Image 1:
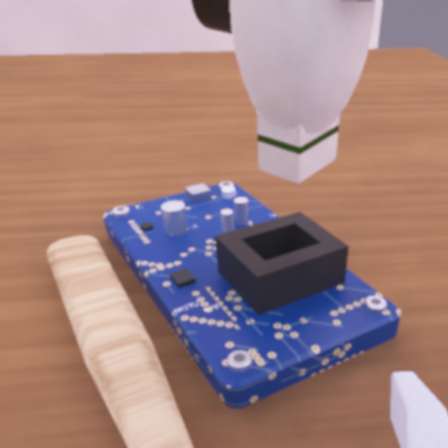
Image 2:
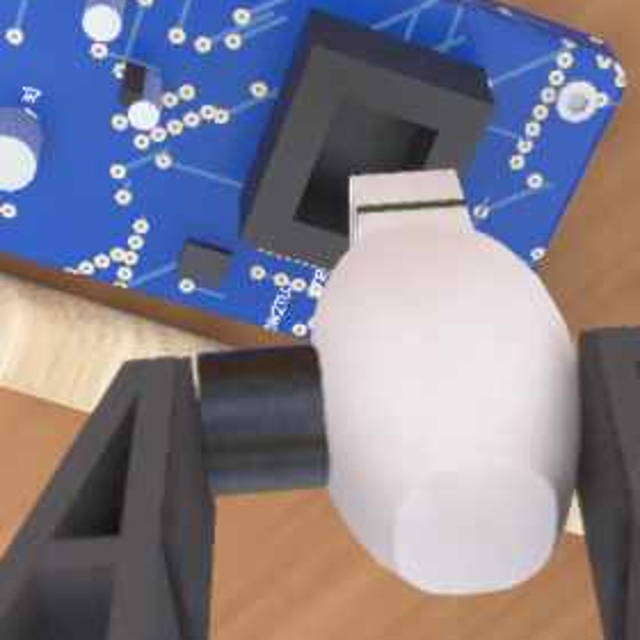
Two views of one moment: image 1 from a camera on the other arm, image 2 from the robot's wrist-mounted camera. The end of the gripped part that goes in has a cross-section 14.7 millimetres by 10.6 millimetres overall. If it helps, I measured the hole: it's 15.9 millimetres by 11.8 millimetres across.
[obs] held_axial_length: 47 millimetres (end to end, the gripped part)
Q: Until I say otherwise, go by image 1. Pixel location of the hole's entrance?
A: [280, 240]

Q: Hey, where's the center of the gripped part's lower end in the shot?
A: [298, 165]

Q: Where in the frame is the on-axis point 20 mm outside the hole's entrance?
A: [280, 160]

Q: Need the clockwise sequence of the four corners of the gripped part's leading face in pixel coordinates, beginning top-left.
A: [260, 170], [297, 148], [333, 160], [298, 183]

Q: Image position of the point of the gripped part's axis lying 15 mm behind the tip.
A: [300, 93]

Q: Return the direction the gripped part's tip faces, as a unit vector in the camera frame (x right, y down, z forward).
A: [-0.02, 0.72, 0.70]

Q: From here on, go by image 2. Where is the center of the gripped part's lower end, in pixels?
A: [401, 232]

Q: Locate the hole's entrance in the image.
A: [365, 176]

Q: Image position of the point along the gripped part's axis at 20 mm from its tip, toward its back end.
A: [429, 343]

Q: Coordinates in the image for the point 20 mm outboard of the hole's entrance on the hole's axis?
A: [377, 263]

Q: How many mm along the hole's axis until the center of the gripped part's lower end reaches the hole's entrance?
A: 18.8 mm

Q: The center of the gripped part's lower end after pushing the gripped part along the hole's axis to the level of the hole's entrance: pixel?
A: [387, 152]

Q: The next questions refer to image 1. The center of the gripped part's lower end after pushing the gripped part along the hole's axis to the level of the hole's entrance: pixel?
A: [296, 239]

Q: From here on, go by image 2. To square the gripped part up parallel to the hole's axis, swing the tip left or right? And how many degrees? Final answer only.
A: Right, 2 degrees

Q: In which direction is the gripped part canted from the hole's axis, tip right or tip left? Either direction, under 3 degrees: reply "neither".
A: neither

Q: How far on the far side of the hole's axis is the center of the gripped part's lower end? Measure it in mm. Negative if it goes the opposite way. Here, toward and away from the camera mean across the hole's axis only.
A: -2.5

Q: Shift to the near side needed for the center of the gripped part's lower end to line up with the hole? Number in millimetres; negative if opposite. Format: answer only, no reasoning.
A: -2.5

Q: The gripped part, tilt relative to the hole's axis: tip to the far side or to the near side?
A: Near side

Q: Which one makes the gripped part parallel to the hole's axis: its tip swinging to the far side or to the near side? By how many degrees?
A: Far side, 3 degrees

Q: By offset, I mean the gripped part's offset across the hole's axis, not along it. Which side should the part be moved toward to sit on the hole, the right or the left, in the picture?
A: left

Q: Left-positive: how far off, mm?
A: -3.0 mm

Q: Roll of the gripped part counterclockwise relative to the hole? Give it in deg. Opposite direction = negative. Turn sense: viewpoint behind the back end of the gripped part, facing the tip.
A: 22

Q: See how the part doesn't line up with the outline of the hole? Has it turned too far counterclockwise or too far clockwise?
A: counterclockwise

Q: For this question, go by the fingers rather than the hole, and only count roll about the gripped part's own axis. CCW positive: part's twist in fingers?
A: -3°

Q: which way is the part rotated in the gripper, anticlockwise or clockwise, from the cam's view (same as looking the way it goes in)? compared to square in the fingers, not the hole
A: clockwise

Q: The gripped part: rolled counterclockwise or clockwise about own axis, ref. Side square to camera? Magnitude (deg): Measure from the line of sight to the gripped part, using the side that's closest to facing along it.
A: Clockwise, 12 degrees
